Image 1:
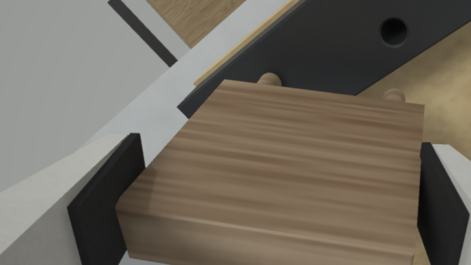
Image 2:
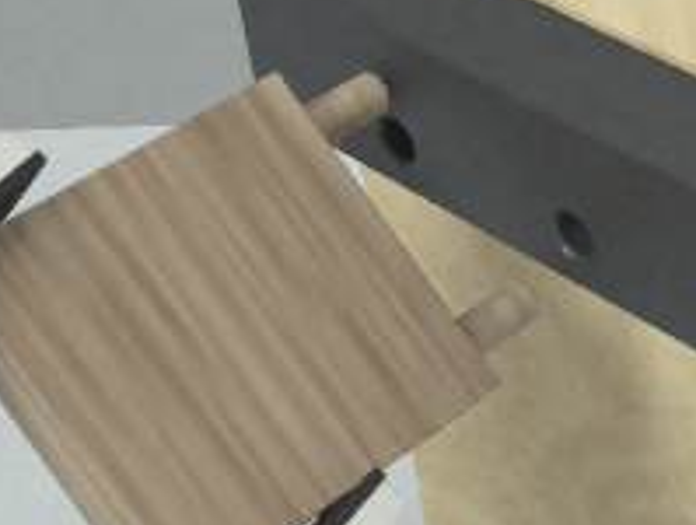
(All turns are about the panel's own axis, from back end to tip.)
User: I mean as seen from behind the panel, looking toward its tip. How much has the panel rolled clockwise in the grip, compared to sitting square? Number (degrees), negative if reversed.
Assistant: -1
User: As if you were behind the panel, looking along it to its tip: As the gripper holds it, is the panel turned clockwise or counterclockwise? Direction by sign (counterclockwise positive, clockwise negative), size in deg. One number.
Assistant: 1
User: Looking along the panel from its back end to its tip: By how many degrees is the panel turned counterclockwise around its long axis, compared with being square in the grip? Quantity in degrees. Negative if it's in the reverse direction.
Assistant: 1
